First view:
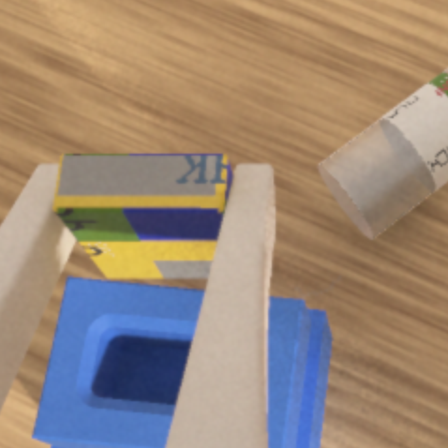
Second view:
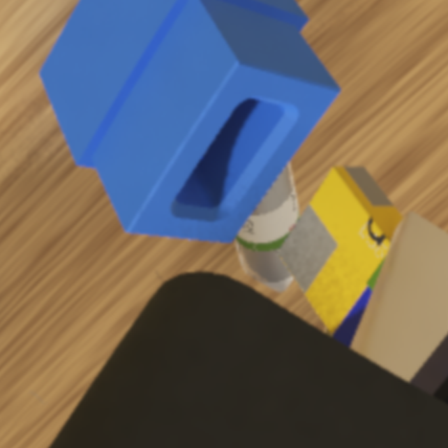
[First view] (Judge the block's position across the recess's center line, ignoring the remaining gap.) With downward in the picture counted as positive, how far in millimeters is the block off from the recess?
-14.0 mm
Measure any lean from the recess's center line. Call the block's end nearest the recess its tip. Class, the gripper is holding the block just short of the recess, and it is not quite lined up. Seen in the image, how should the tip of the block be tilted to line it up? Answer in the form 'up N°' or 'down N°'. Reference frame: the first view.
up 3°
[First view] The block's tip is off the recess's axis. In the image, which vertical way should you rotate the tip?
Up
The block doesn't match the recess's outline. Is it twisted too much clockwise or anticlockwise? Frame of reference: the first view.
anticlockwise
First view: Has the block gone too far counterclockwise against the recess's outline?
Yes
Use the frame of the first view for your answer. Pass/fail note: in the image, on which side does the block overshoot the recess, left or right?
Right
